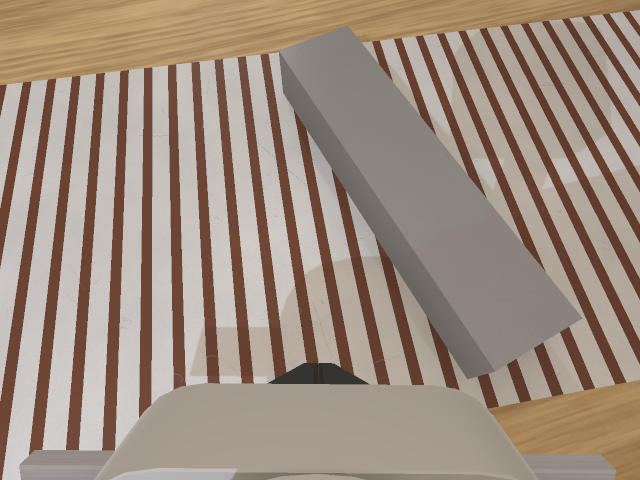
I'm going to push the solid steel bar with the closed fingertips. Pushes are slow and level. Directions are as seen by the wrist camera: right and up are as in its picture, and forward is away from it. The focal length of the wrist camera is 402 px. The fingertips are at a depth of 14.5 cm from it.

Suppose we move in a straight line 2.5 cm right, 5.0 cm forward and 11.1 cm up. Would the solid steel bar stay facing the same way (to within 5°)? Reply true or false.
false
